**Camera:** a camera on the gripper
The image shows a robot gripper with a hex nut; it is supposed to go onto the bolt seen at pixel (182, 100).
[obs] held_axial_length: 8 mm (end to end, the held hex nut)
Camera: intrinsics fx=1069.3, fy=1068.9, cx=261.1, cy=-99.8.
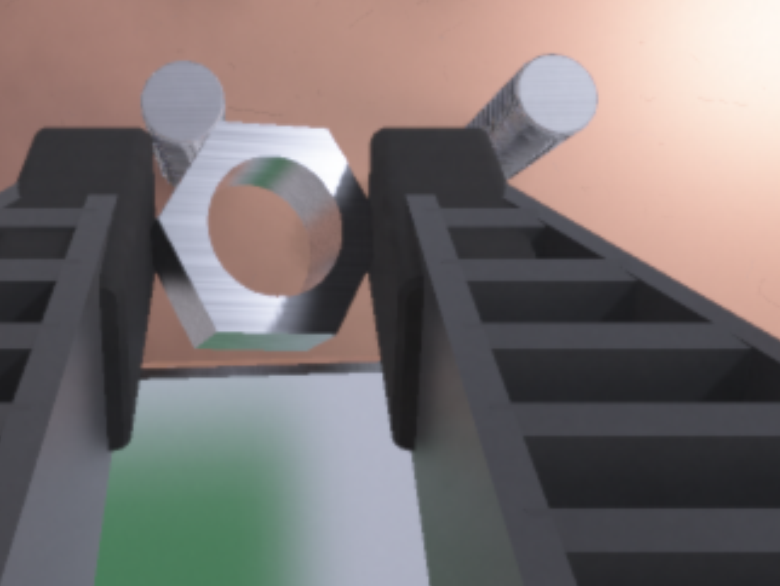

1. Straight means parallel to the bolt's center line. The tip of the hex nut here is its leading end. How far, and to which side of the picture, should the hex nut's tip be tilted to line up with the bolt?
13.1° to the right
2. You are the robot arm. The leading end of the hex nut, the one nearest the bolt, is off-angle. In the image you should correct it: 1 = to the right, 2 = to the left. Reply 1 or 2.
1
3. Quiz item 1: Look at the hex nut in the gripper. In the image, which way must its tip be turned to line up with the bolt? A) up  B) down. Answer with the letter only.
A
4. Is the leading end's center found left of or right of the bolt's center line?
Right
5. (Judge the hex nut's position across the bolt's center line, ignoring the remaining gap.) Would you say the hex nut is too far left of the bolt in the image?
No
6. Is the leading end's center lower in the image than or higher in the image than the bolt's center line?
Lower
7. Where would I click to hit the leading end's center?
(248, 249)
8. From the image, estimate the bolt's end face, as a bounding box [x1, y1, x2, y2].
[141, 60, 224, 142]
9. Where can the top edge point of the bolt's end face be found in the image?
(183, 59)
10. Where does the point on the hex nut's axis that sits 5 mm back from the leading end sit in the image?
(263, 234)
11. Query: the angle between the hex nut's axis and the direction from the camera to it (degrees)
19.3°
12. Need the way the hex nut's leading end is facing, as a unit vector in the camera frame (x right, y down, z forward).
[-0.26, 0.50, 0.83]
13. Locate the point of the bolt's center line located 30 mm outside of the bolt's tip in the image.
(170, 21)
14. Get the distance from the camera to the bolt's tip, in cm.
12.5 cm
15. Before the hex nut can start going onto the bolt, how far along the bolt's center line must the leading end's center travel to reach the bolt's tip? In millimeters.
Hard to tell from nearly end-on: about 20 to 34 mm. A side view would help.
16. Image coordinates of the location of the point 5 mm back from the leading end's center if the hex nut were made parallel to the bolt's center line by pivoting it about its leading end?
(249, 242)
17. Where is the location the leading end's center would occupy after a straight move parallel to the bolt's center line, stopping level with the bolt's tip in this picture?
(243, 276)
